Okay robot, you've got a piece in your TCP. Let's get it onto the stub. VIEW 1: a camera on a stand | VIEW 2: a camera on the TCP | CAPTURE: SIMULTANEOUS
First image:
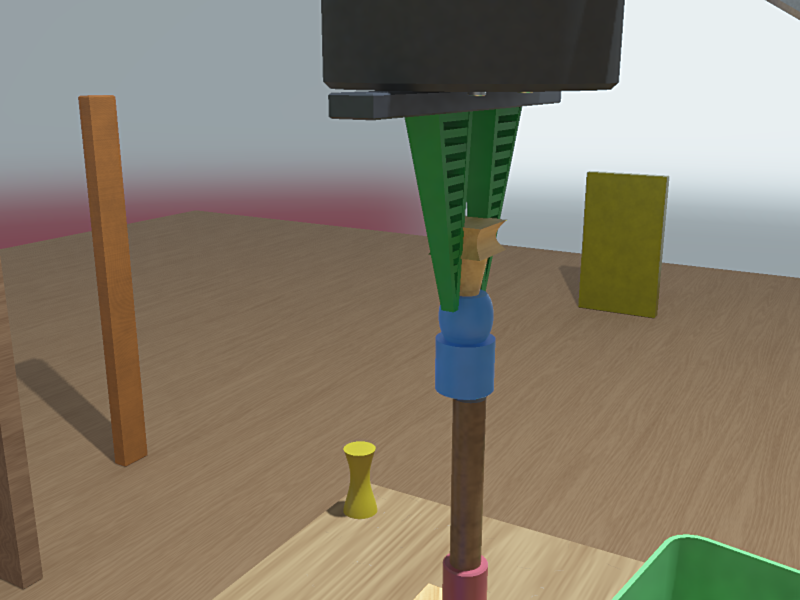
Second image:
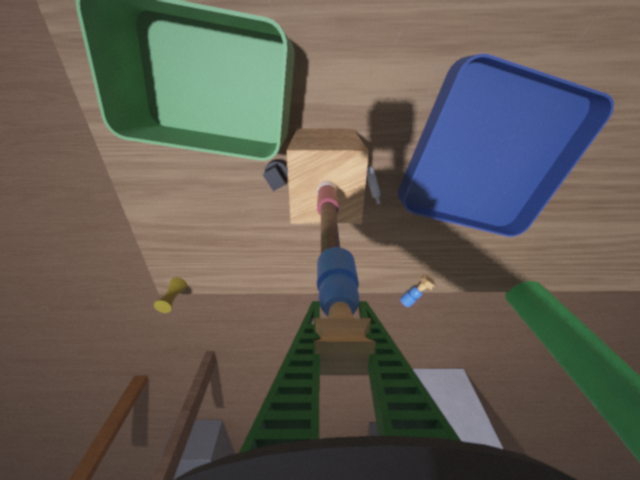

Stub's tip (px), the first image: [469, 396]
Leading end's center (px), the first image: [464, 388]
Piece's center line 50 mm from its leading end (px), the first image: [467, 236]
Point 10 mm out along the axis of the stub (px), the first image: [470, 367]
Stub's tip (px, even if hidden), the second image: [331, 257]
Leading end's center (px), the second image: [335, 262]
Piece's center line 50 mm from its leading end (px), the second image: [343, 347]
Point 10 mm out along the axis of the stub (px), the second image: [331, 269]
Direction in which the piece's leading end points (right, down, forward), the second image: [0.00, -0.51, 0.86]
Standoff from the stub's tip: 3 mm
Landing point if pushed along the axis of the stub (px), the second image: [335, 258]
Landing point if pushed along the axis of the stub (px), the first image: [464, 398]
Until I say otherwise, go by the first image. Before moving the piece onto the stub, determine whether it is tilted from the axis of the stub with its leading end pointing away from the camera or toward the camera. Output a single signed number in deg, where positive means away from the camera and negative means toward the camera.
0
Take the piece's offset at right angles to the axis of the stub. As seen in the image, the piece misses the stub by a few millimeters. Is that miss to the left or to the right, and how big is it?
To the left, 2 mm
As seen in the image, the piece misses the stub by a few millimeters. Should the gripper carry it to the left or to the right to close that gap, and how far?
To the right, 2 mm
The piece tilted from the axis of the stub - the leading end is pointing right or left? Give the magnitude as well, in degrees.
0 deg
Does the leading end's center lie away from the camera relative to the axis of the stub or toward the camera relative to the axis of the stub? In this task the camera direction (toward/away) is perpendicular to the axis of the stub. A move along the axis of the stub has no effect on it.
Toward
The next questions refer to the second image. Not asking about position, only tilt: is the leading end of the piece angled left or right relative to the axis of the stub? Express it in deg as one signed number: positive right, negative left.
0
